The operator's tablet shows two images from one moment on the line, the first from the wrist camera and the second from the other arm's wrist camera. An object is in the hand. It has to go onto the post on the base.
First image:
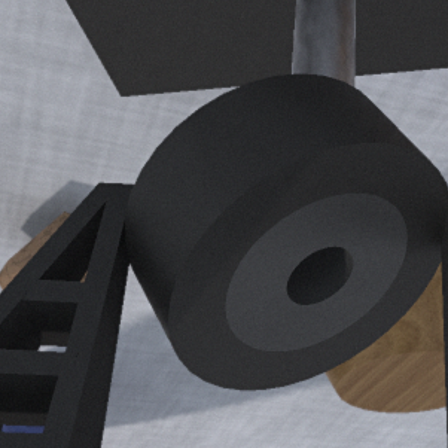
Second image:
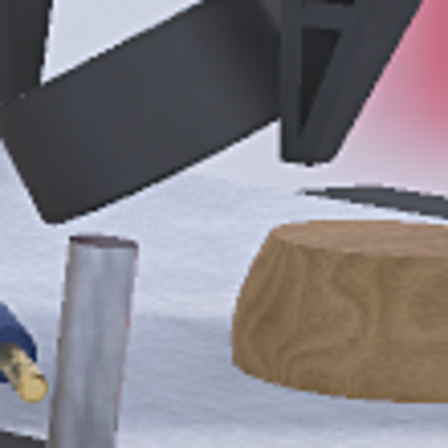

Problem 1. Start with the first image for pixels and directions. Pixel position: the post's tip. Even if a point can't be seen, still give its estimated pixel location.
(321, 109)
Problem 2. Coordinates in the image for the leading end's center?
(264, 198)
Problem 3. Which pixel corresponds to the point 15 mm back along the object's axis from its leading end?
(311, 263)
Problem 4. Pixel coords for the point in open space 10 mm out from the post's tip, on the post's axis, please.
(319, 163)
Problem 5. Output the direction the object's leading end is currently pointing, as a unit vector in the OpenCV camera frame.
[-0.50, -0.59, 0.63]
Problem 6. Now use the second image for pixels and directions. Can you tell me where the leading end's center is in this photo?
(184, 156)
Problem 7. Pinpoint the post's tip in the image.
(103, 241)
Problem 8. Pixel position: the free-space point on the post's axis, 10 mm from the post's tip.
(111, 170)
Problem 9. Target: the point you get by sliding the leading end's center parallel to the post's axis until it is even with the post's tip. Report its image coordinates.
(173, 248)
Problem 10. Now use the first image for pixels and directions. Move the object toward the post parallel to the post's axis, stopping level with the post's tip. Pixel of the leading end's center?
(269, 129)
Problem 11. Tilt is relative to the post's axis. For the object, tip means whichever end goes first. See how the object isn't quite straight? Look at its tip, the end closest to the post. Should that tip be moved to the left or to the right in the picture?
Right
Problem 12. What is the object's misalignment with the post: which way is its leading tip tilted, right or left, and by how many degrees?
Left, 28 degrees
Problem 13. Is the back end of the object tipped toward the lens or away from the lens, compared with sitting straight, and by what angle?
Toward the lens, 17°
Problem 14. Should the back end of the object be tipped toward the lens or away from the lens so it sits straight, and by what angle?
Away from the lens, 17°
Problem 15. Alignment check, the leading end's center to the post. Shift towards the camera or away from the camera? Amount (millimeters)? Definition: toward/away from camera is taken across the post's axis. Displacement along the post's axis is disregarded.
towards, 6 mm
